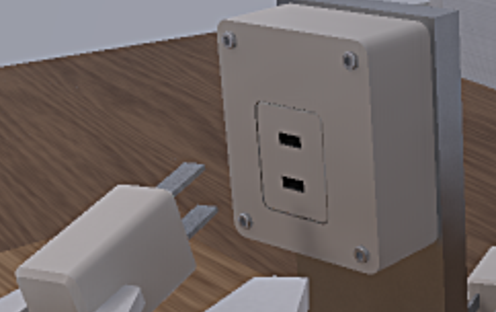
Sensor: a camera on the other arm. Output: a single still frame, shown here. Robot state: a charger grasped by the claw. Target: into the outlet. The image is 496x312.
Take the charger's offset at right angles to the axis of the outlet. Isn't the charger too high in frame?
Yes

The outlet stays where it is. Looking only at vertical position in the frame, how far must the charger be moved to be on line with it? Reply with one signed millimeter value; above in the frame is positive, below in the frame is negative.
-2.5 mm

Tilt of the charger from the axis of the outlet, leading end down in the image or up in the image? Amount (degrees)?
16.5° up

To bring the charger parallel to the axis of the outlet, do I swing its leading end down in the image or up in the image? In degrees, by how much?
16.5° down

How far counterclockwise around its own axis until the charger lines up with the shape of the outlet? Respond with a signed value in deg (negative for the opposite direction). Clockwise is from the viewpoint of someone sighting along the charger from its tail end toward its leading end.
-1.3

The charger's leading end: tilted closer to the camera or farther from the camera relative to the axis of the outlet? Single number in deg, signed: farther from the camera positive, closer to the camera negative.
4.9

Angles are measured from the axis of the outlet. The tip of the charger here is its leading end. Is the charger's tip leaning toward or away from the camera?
It's leaning away from the camera.

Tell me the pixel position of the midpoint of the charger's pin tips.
(202, 186)

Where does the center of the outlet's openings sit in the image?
(291, 162)

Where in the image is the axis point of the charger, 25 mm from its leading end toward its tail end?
(142, 240)

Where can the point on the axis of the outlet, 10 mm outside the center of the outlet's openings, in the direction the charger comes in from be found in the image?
(265, 172)

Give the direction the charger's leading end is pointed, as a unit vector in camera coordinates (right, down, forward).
[0.41, -0.49, 0.76]

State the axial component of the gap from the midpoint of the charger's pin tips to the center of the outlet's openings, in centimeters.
3.04

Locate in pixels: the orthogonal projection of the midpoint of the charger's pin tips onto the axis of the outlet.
(207, 195)

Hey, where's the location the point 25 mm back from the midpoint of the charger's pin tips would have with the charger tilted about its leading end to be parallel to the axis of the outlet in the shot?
(123, 216)

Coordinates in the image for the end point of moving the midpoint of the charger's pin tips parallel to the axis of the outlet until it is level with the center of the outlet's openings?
(287, 154)
